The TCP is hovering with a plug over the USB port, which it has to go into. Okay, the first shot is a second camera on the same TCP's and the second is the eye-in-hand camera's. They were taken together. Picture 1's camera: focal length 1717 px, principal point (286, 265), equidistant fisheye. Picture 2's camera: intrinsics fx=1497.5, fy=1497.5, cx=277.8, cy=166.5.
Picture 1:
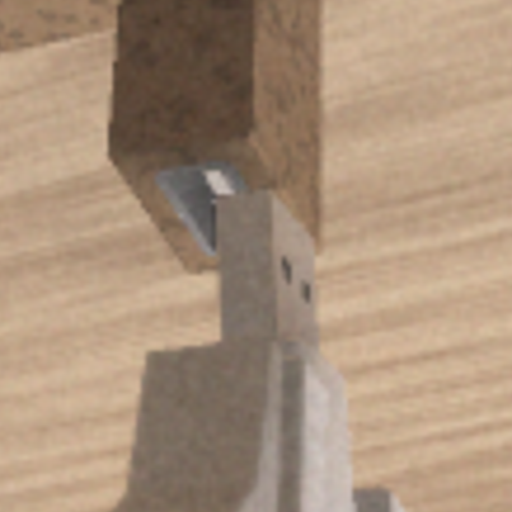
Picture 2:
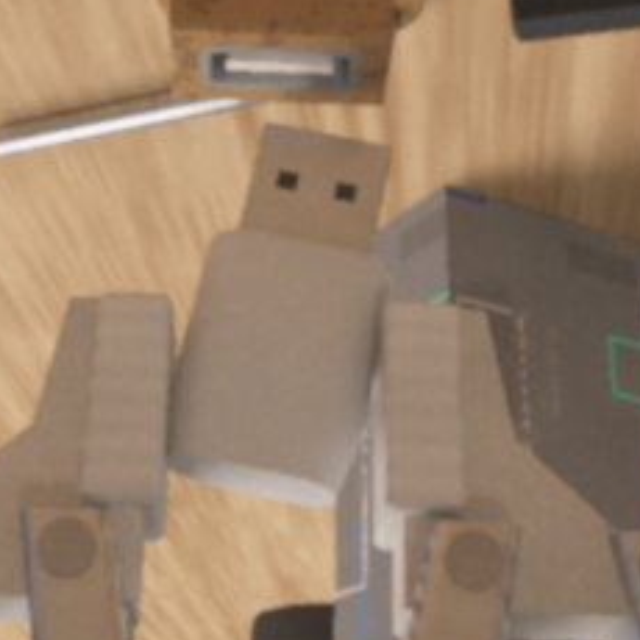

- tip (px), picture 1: (265, 217)
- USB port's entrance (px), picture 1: (218, 210)
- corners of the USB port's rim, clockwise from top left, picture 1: (164, 175), (223, 166), (270, 244), (214, 252)
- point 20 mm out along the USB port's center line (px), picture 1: (211, 431)
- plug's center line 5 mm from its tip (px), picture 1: (268, 277)
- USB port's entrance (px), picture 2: (279, 69)
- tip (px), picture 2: (327, 144)
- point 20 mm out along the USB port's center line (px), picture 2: (273, 270)
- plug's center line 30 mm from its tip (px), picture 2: (256, 452)
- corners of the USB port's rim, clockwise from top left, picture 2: (209, 51), (351, 56), (347, 87), (210, 81)
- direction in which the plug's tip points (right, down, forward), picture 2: [0.21, -0.86, 0.46]
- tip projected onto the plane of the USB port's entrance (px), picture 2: (328, 103)
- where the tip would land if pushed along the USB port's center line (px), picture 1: (266, 170)
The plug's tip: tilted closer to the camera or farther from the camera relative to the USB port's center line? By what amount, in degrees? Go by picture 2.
0°
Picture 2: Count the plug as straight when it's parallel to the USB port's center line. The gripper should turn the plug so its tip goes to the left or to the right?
So the tip goes to the left.
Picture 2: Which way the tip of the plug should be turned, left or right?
It should be turned to the left.
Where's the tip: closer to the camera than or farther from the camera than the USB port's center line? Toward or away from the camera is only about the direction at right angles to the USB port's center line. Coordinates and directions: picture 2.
farther
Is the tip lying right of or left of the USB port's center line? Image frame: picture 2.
right
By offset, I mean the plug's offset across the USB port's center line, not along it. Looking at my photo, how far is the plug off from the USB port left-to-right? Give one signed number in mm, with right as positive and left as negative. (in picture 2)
+4.5 mm
